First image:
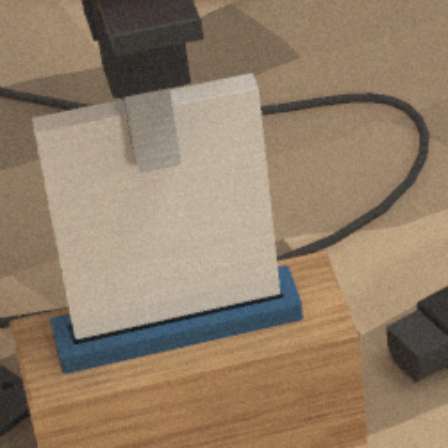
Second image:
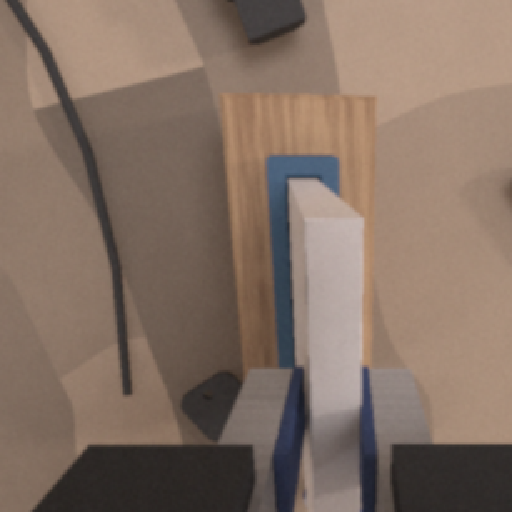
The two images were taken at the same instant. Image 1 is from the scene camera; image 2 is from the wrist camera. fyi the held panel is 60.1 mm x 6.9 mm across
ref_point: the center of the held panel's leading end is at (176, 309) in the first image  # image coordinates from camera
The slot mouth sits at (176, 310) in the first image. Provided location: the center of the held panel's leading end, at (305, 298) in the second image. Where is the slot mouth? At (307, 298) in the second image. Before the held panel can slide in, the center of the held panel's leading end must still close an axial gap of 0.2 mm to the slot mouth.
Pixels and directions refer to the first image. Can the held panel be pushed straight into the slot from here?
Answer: Yes. It's lined up and straight, so push it straight in.
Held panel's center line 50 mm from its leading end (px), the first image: (157, 177)
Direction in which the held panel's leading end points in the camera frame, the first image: [0.02, 0.73, 0.68]
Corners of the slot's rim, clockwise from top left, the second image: (287, 177), (319, 177), (324, 399), (296, 400)
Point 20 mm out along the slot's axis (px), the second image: (312, 321)
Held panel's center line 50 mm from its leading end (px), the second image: (320, 369)
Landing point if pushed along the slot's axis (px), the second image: (305, 297)
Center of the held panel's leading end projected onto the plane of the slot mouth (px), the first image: (176, 309)
